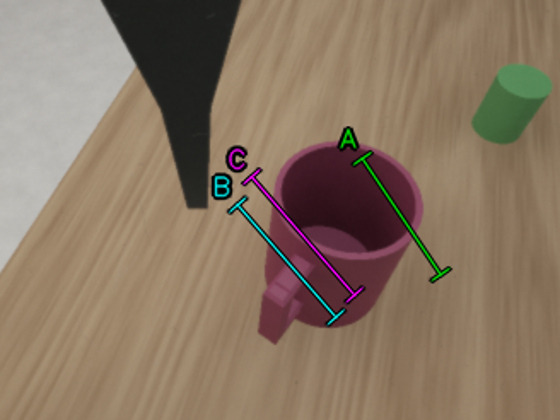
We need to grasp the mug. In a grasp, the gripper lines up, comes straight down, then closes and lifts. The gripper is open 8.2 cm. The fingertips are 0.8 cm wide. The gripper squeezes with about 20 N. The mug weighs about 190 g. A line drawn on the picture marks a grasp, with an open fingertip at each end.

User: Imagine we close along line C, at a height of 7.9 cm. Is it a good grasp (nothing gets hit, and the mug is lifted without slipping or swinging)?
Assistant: No
